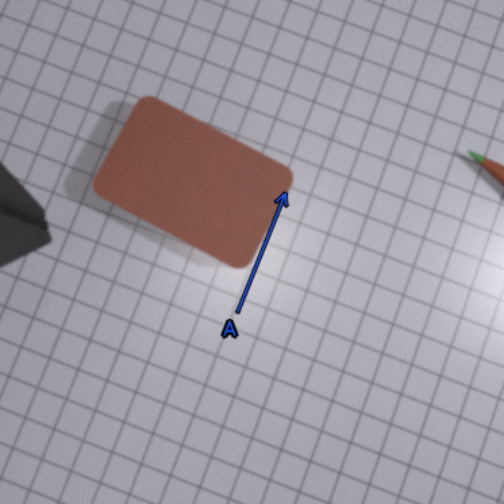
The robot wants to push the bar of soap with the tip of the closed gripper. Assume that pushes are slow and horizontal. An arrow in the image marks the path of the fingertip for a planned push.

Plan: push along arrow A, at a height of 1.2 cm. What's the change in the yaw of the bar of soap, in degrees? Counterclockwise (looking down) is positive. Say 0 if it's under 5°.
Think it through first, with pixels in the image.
The push goes from (237, 312) to (285, 193).
In the image, it goes mostly up.
The center of mass is at (195, 184).
The push's line passes right of the center of mass.
Pushing up, right of the center of mass, turns it counterclockwise.
Answer: 42
